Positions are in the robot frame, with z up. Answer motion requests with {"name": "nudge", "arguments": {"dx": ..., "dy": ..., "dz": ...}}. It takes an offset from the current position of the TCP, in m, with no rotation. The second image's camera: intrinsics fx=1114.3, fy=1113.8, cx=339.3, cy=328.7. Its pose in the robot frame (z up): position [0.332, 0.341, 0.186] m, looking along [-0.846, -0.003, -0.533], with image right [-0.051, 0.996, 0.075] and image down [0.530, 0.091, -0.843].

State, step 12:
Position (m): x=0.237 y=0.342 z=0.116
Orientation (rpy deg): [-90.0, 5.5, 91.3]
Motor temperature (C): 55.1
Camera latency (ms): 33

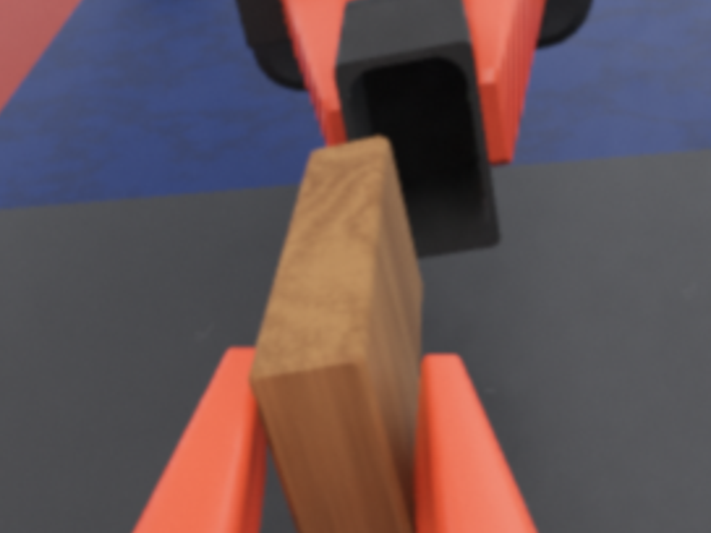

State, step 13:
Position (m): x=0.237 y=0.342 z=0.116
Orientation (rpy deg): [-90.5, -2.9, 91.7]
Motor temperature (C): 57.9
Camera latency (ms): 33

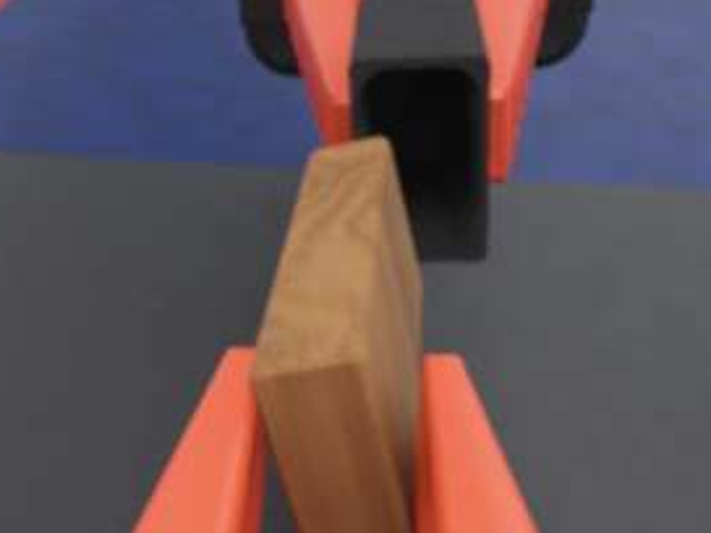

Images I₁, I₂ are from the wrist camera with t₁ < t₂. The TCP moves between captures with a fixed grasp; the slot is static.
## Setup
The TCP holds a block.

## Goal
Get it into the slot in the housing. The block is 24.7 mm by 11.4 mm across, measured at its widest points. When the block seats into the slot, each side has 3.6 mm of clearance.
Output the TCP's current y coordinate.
0.342
